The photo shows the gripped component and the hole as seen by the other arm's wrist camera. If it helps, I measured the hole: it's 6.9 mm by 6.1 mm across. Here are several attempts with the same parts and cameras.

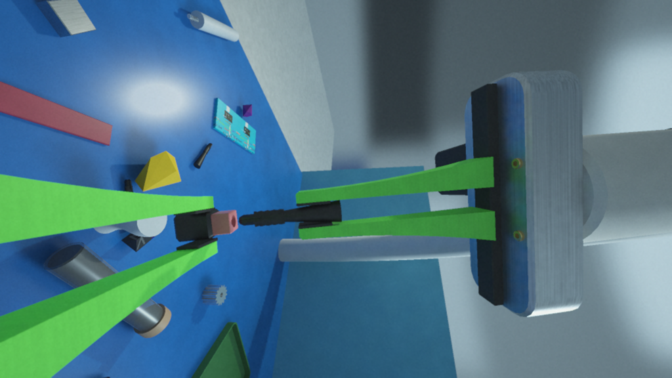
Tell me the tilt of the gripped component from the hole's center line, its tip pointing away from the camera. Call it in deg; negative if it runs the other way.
0
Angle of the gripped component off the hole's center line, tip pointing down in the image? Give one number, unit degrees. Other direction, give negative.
0
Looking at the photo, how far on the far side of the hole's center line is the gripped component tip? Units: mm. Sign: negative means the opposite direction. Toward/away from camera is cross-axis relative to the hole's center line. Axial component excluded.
0.0

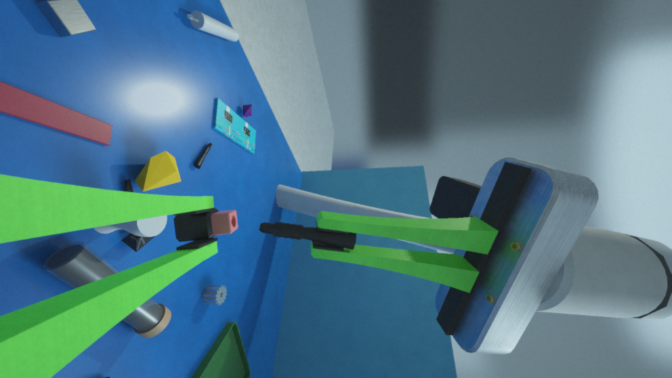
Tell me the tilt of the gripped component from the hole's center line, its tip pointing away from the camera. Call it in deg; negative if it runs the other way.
-9
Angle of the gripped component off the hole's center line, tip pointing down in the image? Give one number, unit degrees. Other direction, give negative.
-14
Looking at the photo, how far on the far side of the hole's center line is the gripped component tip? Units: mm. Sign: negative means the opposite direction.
2.7

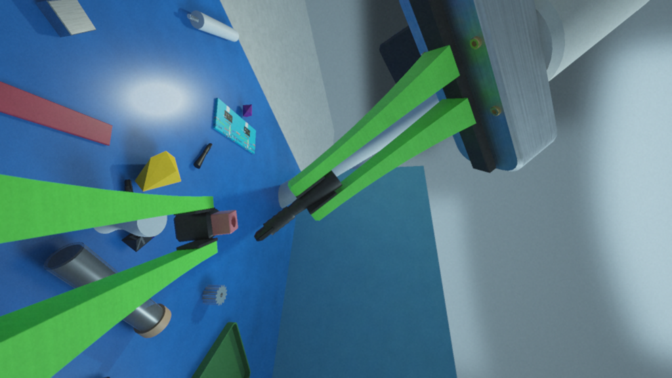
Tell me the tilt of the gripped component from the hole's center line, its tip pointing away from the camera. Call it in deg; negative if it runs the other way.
5
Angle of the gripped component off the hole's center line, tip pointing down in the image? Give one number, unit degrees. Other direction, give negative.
32

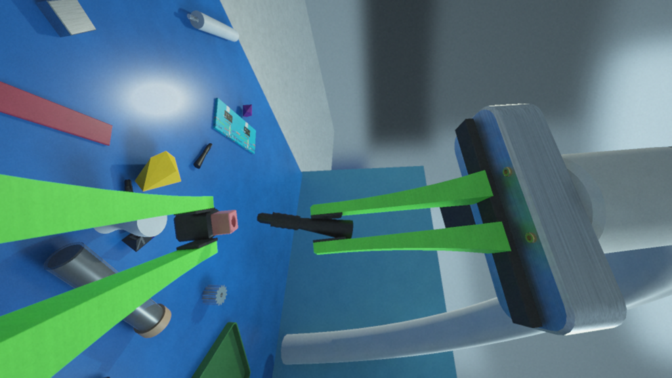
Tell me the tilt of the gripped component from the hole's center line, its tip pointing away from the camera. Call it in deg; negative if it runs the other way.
-5
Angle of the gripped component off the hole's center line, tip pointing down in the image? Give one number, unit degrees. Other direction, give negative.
-14
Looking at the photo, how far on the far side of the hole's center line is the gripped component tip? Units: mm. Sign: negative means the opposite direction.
4.9

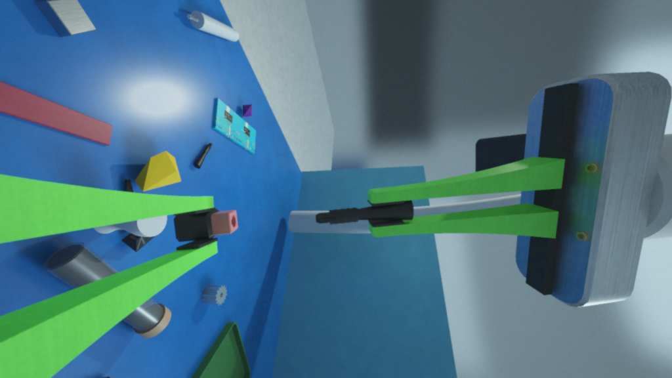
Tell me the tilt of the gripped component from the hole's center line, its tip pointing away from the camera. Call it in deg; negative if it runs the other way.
0
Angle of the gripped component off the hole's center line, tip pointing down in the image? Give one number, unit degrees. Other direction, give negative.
0
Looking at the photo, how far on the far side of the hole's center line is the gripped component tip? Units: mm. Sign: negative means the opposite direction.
0.6

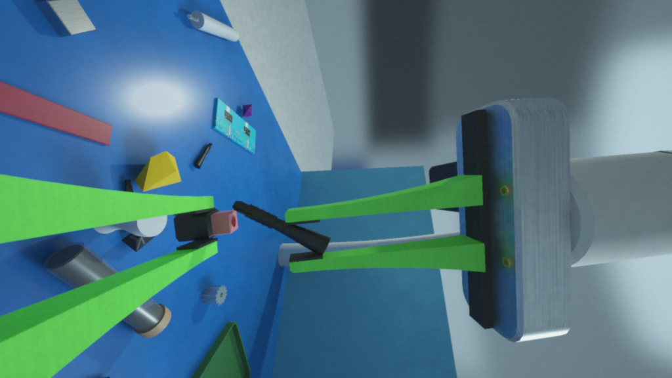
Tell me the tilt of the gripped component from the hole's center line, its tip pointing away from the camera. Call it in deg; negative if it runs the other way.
-4
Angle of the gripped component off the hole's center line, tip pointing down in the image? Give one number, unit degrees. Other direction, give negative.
-31
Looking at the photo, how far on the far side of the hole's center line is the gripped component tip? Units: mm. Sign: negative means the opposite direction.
-0.7

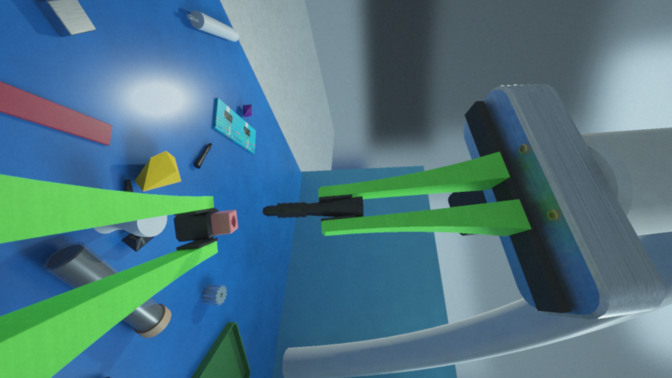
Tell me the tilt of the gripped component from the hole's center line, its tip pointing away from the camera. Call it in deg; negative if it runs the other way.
6
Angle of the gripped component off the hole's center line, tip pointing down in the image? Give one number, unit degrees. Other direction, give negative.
-3
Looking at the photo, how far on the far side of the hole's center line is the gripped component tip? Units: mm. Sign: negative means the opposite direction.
2.0

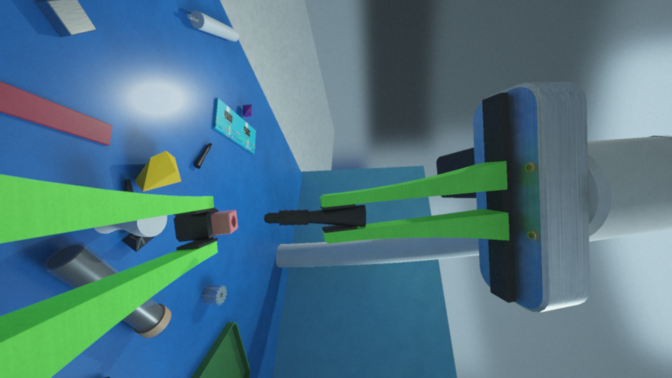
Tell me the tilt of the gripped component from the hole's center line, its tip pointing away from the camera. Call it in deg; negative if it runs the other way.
1
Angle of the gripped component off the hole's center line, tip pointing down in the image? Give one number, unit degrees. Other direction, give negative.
-4
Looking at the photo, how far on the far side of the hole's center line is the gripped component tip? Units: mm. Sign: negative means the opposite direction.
-0.2
